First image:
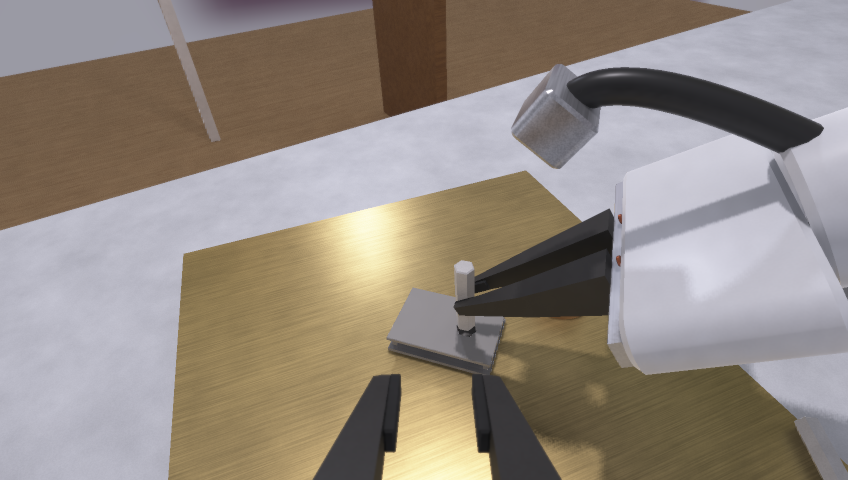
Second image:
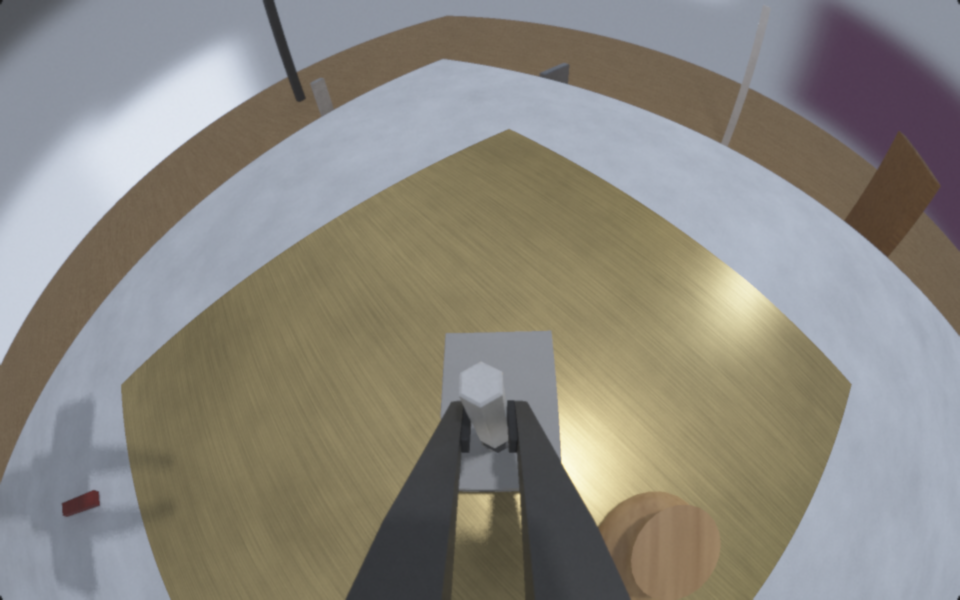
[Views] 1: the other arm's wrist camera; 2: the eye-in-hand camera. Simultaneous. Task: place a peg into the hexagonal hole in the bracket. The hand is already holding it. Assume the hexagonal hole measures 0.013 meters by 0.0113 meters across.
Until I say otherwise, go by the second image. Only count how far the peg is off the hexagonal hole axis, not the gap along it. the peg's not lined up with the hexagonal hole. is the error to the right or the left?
to the left

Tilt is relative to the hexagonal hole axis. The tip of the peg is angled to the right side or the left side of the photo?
It is angled to the right side.
